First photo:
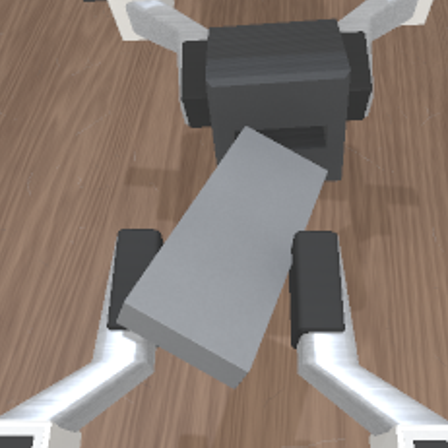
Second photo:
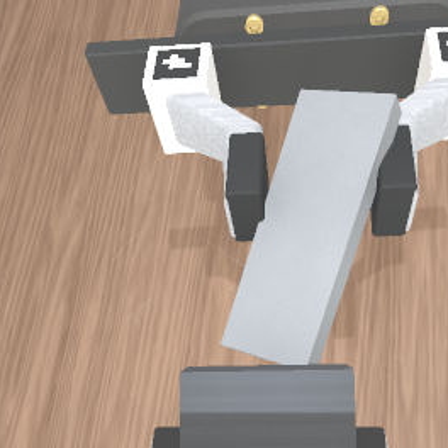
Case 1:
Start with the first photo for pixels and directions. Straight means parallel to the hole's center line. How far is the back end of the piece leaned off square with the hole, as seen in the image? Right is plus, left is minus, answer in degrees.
-18°
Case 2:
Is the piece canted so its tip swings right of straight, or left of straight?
Right
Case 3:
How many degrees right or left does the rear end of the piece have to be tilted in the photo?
18° right.
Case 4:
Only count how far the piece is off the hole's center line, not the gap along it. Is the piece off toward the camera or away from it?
away
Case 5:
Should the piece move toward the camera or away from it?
toward
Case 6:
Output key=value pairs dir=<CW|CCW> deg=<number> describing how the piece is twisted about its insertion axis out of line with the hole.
dir=CW deg=25
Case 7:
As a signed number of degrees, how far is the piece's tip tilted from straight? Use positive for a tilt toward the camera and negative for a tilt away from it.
-11°
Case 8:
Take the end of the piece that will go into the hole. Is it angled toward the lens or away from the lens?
Away from the lens
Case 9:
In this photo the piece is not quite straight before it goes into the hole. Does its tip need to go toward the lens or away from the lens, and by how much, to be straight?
Toward the lens, 11°
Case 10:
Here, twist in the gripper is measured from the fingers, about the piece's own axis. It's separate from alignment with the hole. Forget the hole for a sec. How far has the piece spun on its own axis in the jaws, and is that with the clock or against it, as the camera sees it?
22 degrees with the clock
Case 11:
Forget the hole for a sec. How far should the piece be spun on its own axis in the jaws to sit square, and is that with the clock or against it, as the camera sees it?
22 degrees against the clock
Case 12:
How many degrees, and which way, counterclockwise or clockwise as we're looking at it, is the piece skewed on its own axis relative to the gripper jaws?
22 degrees clockwise
